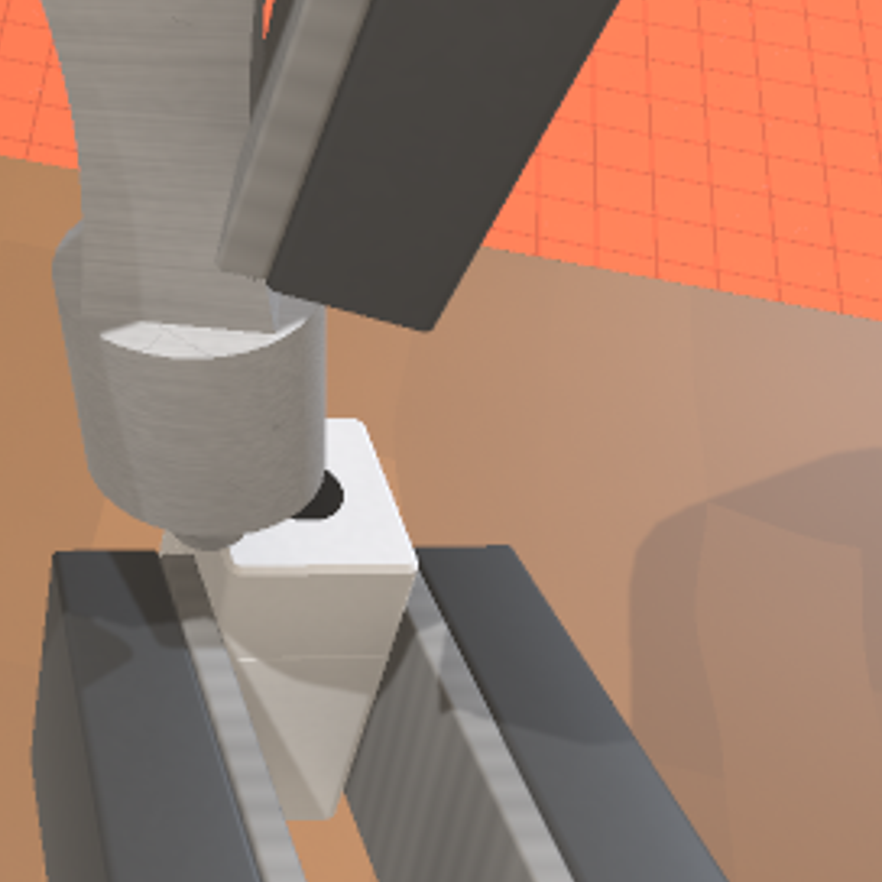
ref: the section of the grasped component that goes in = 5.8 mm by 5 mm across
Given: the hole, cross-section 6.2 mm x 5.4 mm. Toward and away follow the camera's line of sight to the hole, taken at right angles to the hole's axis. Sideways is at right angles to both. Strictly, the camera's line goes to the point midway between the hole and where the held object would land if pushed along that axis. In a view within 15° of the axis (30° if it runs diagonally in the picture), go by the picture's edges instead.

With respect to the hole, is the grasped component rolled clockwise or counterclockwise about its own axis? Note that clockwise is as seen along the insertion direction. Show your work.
Across its leading end, its midline runs from [166, 510] to [251, 521]
Matched to the hole, that would run from [167, 522] to [250, 509]
So it's rolled about 19° clockwise
=> Clockwise
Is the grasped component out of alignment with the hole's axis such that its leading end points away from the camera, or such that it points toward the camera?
Away
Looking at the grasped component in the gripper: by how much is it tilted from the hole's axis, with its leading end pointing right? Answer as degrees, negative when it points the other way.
+8
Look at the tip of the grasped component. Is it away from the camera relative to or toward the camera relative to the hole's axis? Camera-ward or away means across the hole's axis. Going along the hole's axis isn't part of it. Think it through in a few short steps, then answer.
Leading end at [208, 515], hole at [299, 488]
Gap along the axis ≈ 1.8 mm
Pushed straight in, it lands at [203, 536]
Its miss has a component of 71.4 px toward the camera
Scale that way ≈ 11.63 px/mm
Offset = 71.4 / 11.63 = 6.1 mm
=> Toward
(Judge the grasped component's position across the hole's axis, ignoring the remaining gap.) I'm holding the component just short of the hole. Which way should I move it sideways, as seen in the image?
Right.
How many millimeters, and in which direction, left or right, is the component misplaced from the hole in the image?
4.7 mm, left
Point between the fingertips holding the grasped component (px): [56, 83]
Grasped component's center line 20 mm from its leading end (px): [191, 325]
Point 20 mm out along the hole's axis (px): [367, 233]
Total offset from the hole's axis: 7.7 mm
